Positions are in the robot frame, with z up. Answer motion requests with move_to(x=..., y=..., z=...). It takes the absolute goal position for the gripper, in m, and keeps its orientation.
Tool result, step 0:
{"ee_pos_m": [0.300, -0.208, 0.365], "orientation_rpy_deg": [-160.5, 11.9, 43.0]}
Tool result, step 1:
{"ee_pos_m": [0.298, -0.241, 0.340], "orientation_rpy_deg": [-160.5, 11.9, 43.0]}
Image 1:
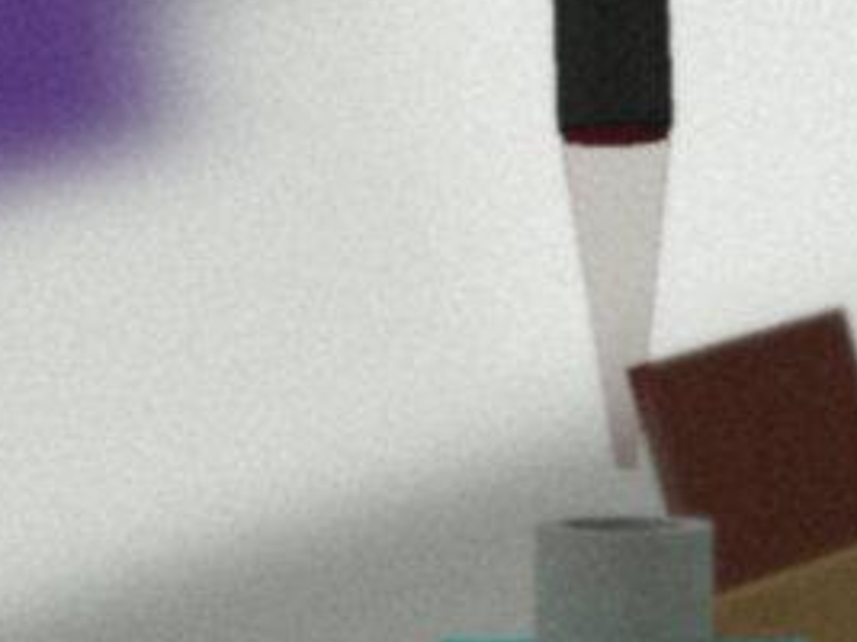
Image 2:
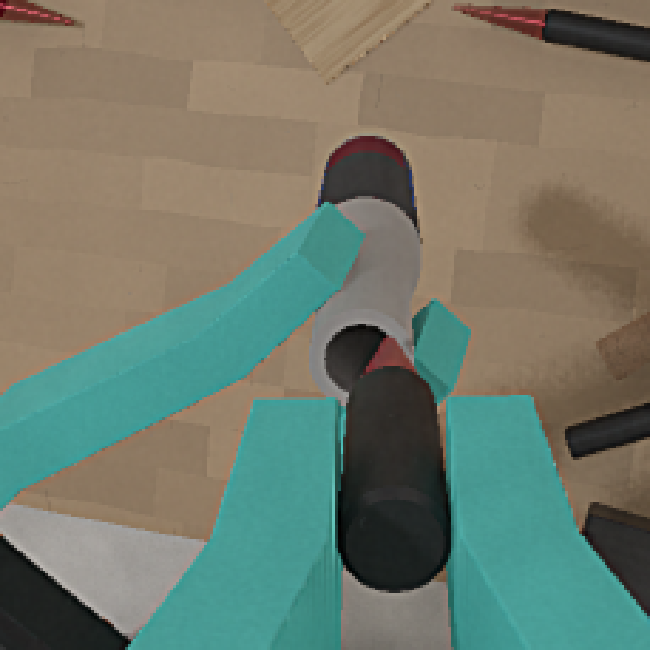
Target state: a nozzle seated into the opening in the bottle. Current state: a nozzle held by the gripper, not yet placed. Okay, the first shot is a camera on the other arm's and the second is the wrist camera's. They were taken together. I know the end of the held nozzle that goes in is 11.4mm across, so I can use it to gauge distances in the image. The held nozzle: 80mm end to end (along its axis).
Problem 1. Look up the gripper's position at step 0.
[0.300, -0.208, 0.365]

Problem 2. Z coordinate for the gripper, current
0.340

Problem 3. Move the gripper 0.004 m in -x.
move_to(x=0.294, y=-0.241, z=0.340)
